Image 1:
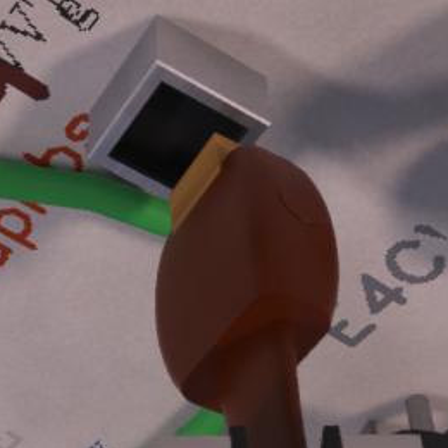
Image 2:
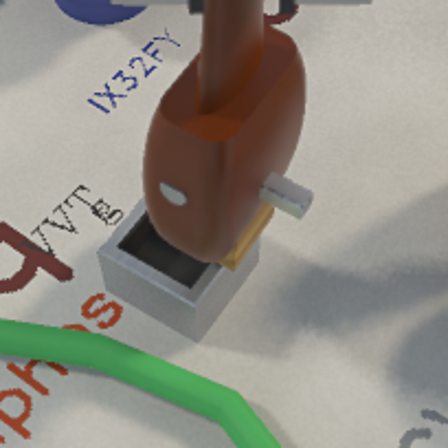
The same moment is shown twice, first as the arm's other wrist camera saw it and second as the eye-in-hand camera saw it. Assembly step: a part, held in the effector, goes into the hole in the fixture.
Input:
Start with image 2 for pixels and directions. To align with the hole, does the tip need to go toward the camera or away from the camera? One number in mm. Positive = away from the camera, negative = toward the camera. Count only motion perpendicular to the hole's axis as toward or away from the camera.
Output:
3.1

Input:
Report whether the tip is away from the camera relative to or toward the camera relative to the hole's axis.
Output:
toward

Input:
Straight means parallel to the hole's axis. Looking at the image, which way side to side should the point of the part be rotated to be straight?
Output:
Right

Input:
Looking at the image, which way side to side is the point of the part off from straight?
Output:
Left

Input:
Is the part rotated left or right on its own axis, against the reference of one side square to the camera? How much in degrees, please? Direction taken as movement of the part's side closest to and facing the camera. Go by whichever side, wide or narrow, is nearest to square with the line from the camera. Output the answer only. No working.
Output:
left, 29°

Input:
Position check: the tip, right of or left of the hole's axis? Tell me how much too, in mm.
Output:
right, 7.3 mm

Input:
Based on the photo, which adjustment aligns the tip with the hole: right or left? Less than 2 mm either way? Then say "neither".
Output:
left

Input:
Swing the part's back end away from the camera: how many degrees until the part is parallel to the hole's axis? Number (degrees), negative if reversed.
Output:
1
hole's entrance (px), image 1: (177, 142)
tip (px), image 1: (227, 178)
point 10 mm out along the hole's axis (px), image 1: (178, 181)
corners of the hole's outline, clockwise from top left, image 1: (162, 85), (244, 130), (191, 196), (112, 155)
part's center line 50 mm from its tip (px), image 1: (264, 424)
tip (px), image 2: (220, 227)
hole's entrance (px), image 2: (179, 235)
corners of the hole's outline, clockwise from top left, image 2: (168, 187), (236, 224), (190, 285), (120, 246)
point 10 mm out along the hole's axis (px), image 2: (175, 202)
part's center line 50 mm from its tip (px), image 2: (233, 16)
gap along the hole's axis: 6.1 mm
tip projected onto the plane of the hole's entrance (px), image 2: (221, 246)
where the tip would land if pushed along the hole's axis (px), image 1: (226, 155)

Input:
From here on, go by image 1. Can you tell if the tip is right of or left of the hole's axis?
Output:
right

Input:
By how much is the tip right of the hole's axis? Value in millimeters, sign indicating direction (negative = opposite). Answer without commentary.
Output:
7.4
